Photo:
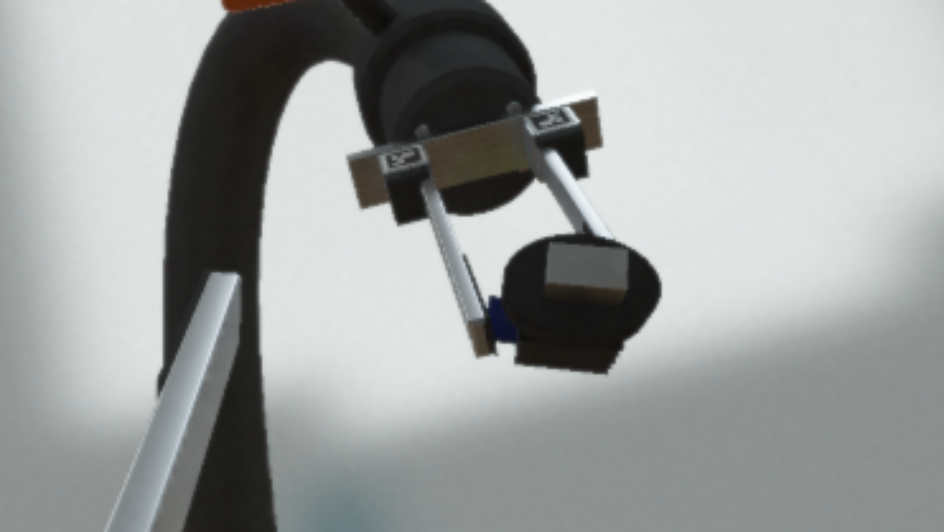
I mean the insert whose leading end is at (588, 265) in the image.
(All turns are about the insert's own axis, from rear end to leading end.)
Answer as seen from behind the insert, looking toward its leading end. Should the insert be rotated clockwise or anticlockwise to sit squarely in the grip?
clockwise
